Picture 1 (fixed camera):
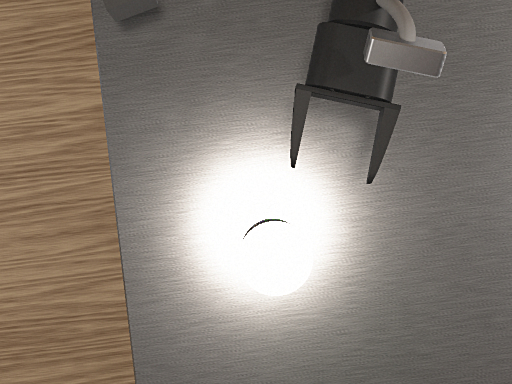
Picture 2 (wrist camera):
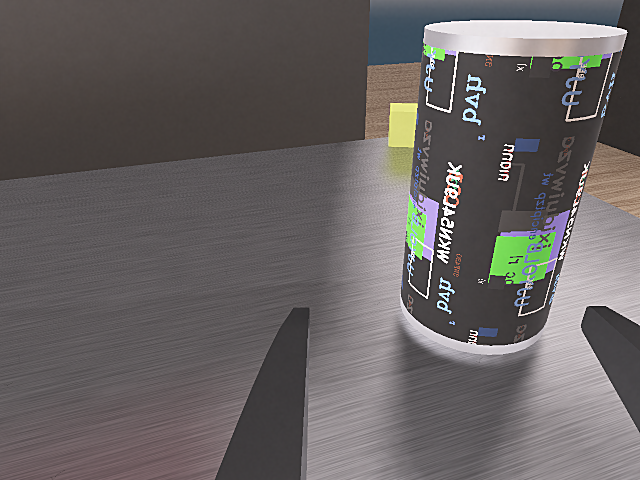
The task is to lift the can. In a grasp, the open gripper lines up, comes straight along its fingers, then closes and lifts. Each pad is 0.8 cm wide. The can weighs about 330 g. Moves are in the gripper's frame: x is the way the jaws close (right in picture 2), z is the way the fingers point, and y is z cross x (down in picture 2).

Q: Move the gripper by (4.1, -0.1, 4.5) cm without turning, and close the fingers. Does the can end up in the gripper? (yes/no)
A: no

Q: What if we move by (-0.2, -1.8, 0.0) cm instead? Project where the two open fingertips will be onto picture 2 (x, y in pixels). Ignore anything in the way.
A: (300, 259) and (594, 257)
